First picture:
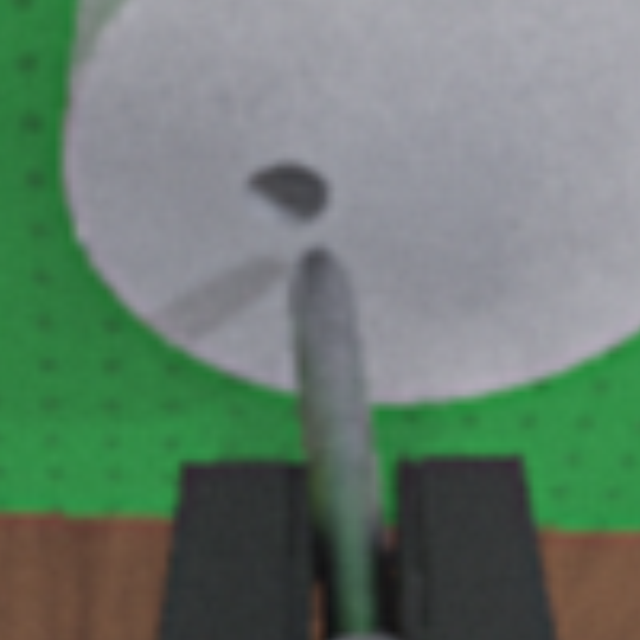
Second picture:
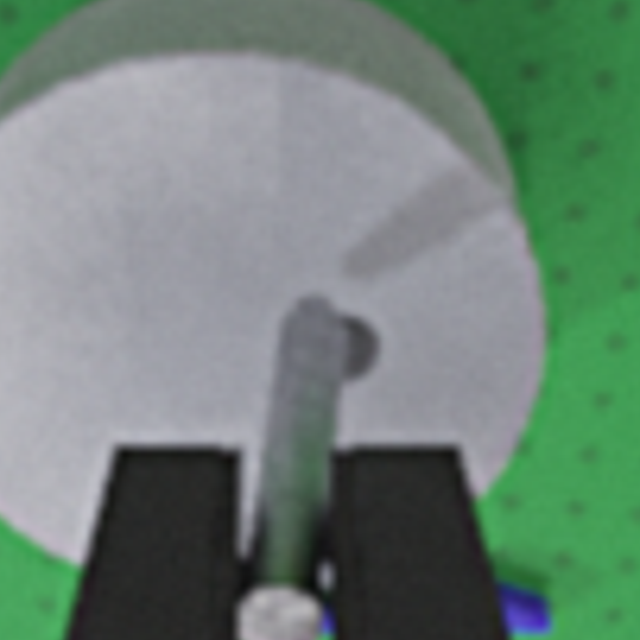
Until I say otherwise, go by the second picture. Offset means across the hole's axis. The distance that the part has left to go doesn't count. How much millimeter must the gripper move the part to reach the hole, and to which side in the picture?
2.9 mm to the right

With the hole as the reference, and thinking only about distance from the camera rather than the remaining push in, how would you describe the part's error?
Closer to the camera than the target

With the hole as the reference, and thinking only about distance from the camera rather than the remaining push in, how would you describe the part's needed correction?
Further from the camera

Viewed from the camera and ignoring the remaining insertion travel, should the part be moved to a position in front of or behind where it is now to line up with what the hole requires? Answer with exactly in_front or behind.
behind

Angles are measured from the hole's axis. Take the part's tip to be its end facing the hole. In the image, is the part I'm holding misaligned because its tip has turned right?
Yes

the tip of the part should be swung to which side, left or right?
left
